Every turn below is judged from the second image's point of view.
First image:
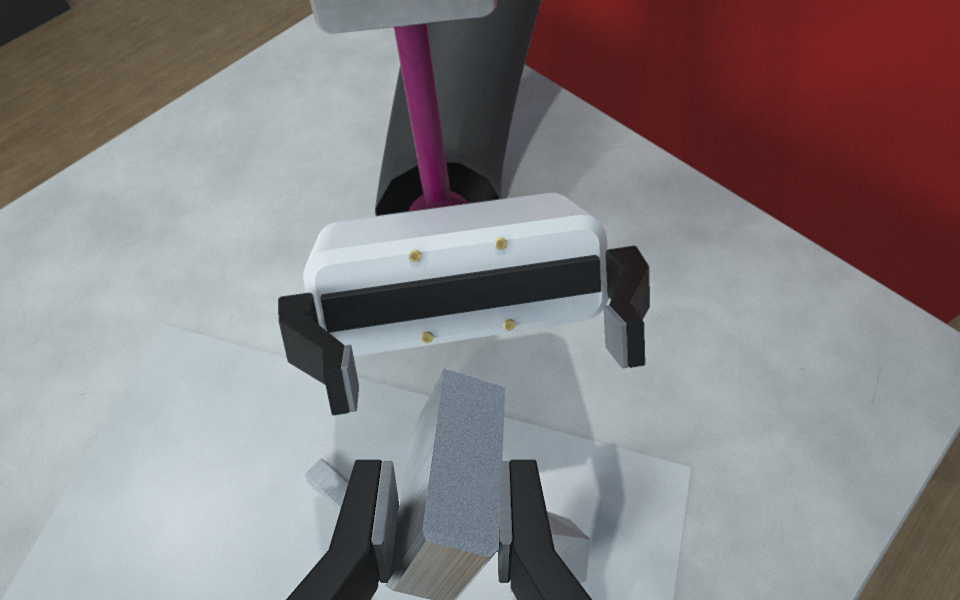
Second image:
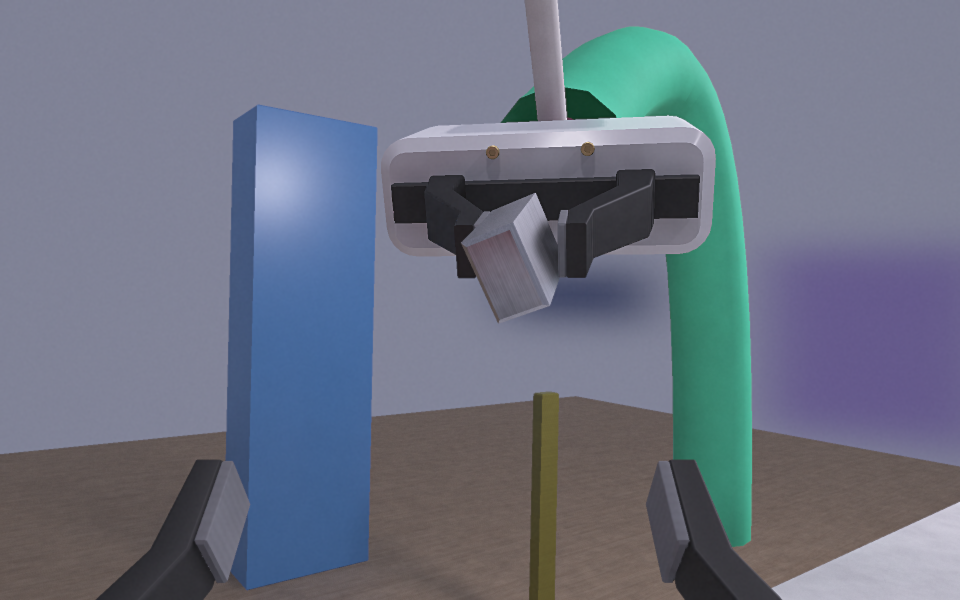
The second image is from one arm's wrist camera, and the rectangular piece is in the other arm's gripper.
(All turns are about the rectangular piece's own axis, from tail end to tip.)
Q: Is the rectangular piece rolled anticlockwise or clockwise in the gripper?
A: anticlockwise

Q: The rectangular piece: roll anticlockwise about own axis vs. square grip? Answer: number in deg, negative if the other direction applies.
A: +21.5

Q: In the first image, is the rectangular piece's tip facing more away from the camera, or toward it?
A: away
